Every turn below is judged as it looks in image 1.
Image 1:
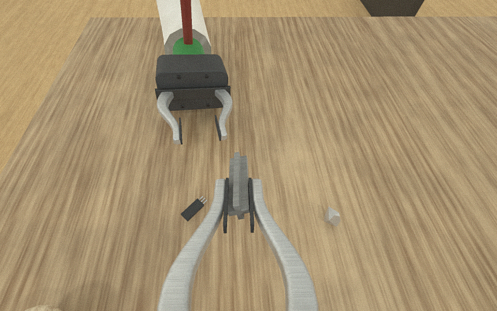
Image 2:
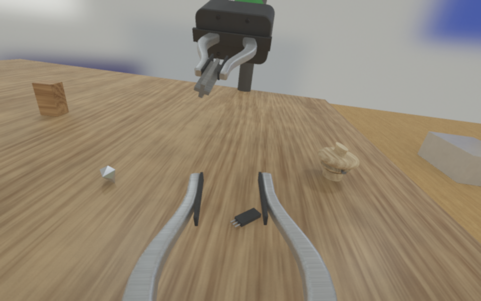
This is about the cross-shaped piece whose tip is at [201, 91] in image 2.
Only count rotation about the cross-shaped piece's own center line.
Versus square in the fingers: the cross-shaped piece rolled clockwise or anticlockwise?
anticlockwise
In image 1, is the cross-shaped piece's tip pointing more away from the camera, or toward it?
away
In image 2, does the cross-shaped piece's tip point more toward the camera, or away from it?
toward
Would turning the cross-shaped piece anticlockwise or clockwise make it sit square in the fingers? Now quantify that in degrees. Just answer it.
14° clockwise
